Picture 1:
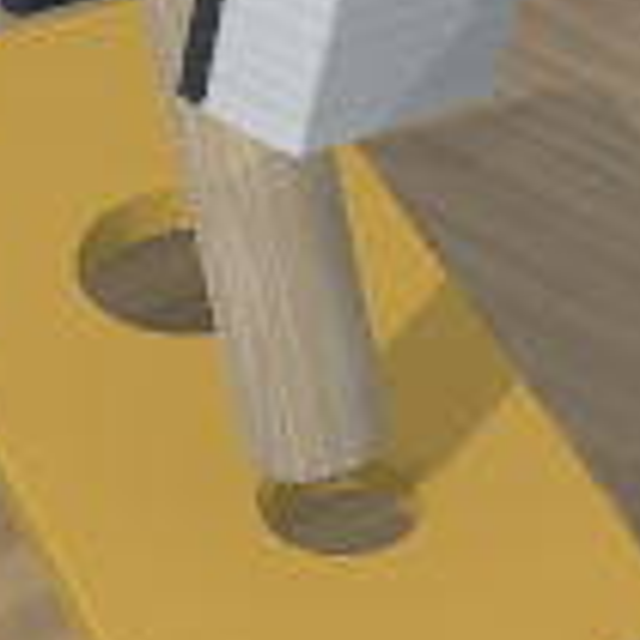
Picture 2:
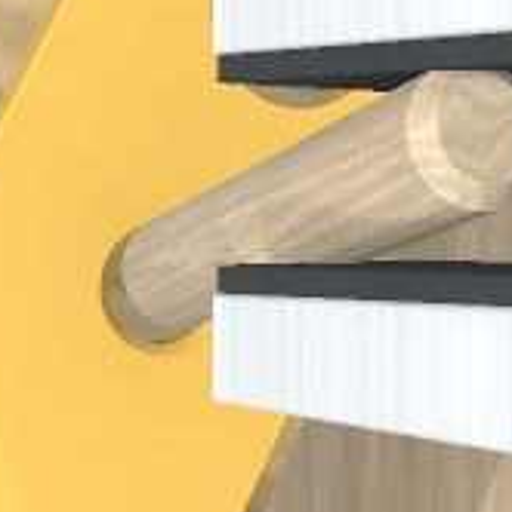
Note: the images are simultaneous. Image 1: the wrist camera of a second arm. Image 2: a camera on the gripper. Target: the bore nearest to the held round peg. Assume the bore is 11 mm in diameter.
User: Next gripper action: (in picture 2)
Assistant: Tilt the held round peg's tail end 10.5 degrees down in the image, pivoting on its leading end. Move the held round peg 1.4 mm down in the image and 0.9 mm away from the camera. Then push it straight in.
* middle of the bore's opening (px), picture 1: [345, 495]
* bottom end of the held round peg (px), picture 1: [321, 454]
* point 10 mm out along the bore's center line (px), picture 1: [341, 394]
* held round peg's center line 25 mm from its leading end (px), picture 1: [259, 167]
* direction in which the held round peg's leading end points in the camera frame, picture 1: [0.12, 0.82, 0.56]
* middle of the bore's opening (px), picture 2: [165, 287]
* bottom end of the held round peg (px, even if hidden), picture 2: [171, 273]
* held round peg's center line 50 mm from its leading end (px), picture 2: [405, 167]
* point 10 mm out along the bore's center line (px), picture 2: [202, 291]
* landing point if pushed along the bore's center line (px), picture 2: [157, 272]
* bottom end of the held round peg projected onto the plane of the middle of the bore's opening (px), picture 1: [322, 492]
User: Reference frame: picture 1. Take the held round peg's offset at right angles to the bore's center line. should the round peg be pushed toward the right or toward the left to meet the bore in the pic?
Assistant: toward the right
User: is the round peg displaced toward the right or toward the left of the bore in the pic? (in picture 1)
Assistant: toward the left
